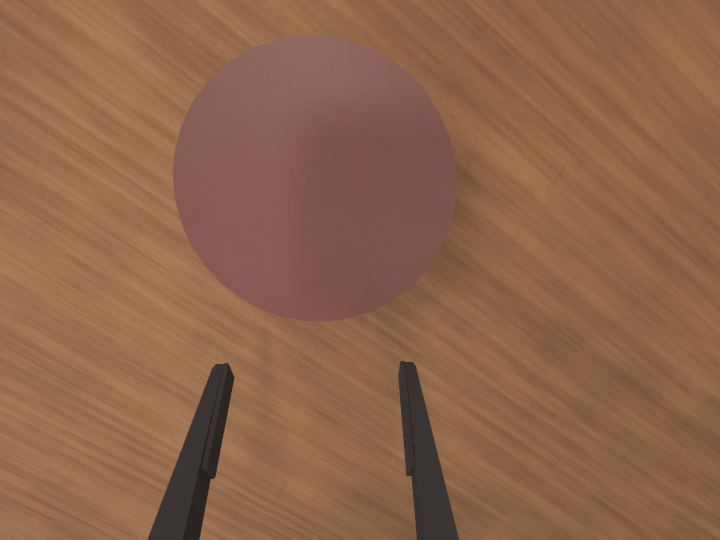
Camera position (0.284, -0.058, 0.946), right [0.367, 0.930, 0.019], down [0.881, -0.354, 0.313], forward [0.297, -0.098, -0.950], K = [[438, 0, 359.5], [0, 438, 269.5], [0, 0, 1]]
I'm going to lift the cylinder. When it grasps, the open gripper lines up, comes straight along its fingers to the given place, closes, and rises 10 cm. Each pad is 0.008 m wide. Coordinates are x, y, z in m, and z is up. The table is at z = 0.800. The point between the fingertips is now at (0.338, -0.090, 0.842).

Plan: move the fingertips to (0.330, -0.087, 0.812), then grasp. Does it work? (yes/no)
no

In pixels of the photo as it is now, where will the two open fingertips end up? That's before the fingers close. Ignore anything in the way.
(254, 298) and (391, 297)

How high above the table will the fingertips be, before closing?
0.012 m

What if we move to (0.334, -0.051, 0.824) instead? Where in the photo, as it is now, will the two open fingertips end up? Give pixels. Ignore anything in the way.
(361, 281) and (512, 280)

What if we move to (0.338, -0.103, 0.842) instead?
(190, 384) and (356, 382)

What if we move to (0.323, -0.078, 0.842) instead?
(247, 306) and (422, 305)

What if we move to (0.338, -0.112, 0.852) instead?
(145, 418) and (324, 416)
